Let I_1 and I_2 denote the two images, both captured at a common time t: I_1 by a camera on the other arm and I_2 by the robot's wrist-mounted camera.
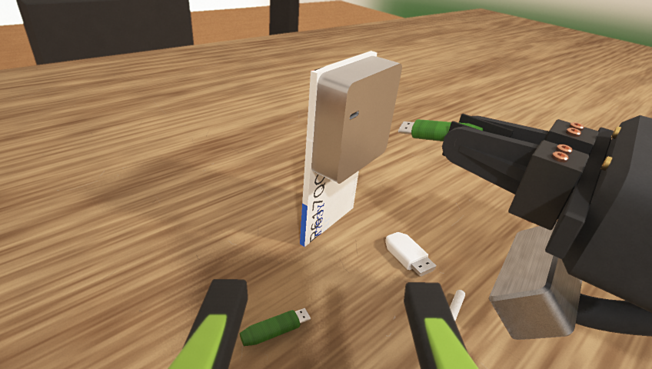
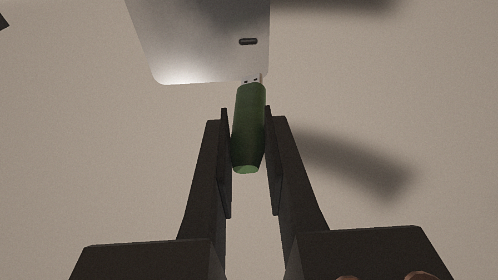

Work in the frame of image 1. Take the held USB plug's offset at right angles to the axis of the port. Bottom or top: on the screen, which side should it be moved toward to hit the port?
bottom
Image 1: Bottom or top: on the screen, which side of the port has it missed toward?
top
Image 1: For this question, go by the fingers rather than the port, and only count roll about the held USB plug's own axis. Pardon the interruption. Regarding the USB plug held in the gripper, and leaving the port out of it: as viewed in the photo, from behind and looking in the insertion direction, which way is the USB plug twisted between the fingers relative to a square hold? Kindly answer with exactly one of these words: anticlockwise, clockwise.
anticlockwise
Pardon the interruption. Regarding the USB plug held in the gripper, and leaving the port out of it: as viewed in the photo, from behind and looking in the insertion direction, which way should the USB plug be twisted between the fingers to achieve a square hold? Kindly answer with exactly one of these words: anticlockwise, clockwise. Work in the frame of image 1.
clockwise
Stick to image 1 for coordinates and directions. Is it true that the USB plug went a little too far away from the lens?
No
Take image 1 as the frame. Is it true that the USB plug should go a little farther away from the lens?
Yes
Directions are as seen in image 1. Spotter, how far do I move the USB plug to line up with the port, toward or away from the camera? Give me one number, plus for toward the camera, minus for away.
-1.5 mm
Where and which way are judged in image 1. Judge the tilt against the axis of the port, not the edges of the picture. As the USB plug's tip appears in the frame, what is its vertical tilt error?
Tip tilted down
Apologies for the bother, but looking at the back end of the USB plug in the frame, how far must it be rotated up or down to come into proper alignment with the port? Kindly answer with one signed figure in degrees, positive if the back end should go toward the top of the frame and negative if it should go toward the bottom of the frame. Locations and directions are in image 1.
-14°
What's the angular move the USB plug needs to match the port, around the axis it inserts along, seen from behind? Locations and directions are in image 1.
17 degrees clockwise
